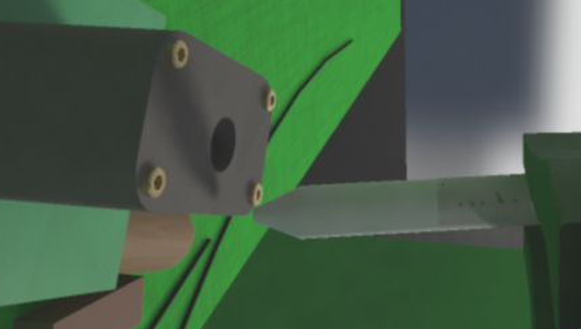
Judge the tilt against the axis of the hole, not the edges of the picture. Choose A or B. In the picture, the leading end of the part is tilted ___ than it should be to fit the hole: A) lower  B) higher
A

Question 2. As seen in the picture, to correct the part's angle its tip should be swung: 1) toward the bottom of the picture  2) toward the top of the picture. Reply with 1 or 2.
2

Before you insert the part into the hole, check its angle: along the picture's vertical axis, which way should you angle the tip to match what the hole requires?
Up

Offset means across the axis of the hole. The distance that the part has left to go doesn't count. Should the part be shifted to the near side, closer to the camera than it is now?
Yes

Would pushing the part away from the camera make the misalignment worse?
Yes

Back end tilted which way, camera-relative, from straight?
Away from the camera.

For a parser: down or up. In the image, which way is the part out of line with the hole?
down
